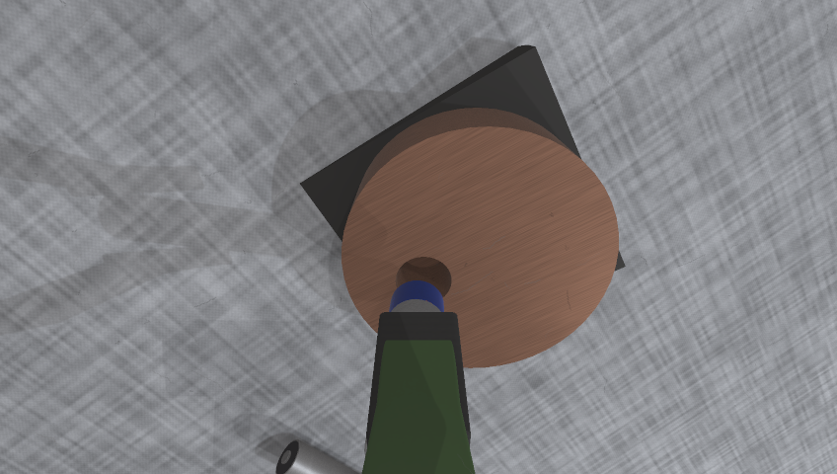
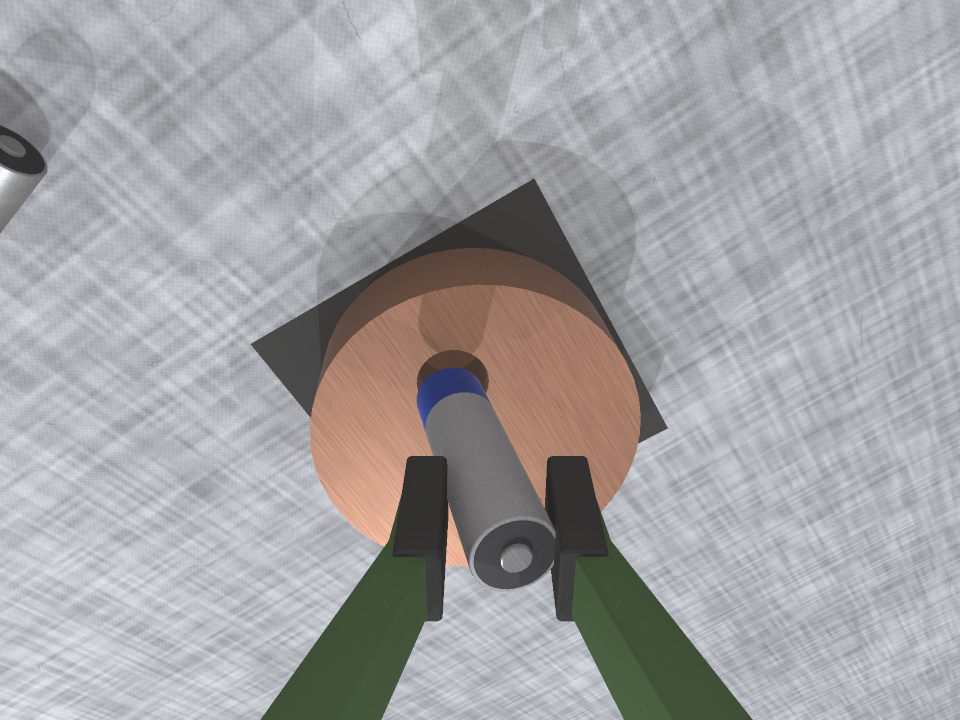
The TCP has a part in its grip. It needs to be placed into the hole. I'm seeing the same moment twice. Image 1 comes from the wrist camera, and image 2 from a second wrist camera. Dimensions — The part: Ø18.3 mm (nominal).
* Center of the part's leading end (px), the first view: [417, 304]
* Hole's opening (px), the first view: [423, 281]
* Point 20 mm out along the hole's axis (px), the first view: [423, 314]
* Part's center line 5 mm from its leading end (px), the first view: [416, 311]
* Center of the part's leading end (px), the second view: [449, 397]
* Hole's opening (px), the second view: [452, 382]
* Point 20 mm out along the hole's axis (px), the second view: [456, 418]
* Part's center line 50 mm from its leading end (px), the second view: [496, 509]
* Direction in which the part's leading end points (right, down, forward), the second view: [-0.23, -0.43, 0.88]
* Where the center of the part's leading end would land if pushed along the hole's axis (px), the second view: [447, 375]
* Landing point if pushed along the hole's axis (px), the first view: [417, 284]

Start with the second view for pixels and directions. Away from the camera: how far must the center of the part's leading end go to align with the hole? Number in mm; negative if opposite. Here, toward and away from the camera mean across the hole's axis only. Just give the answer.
2

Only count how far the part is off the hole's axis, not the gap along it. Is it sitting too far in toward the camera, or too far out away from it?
Too far in toward the camera

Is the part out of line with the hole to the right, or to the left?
left

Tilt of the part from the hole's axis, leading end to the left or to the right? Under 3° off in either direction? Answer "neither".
Left

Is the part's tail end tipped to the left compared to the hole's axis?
No

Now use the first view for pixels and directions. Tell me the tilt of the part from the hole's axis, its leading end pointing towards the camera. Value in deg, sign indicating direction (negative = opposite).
-9
